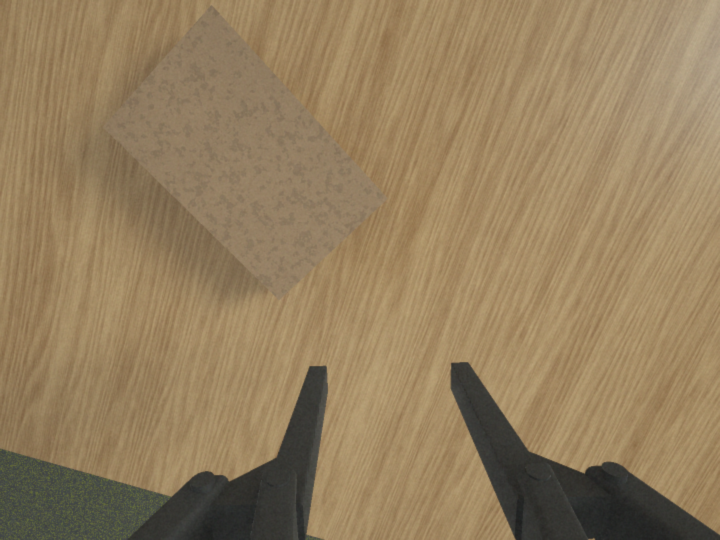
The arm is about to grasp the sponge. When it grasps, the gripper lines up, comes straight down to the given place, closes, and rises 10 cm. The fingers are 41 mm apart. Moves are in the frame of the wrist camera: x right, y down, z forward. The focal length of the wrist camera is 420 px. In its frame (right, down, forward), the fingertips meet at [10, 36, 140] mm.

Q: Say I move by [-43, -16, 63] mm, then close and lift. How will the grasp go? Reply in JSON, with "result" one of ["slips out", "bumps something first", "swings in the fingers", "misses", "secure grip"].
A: {"result": "misses"}
